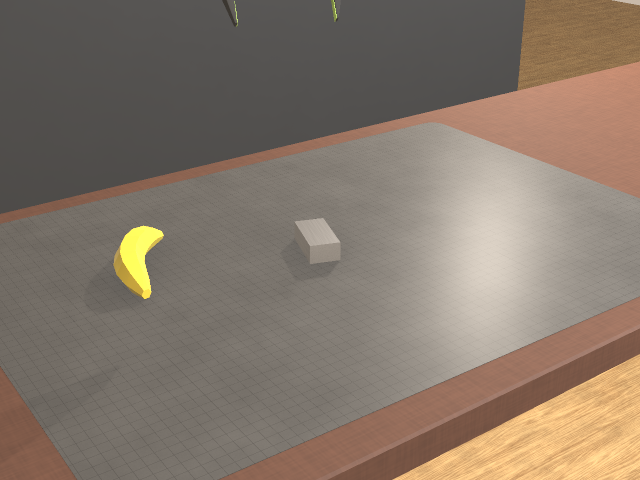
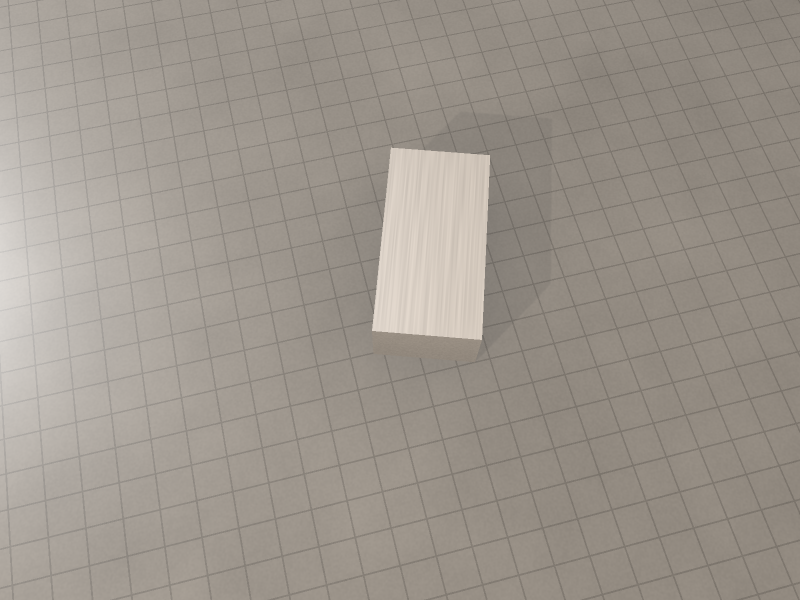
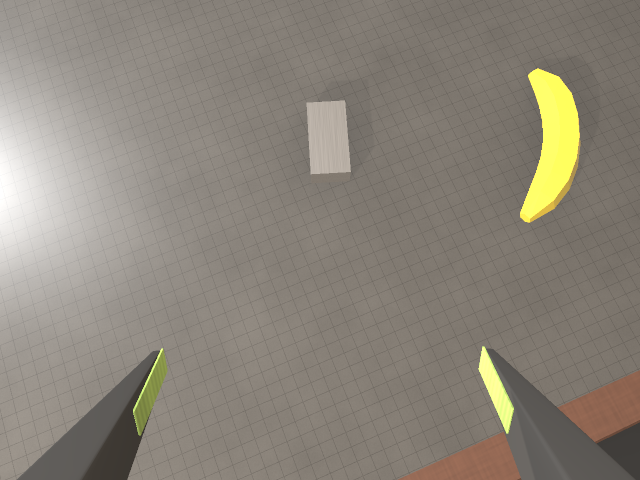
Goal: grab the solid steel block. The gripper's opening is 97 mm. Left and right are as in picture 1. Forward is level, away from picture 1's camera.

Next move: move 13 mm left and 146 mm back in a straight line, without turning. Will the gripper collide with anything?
No.
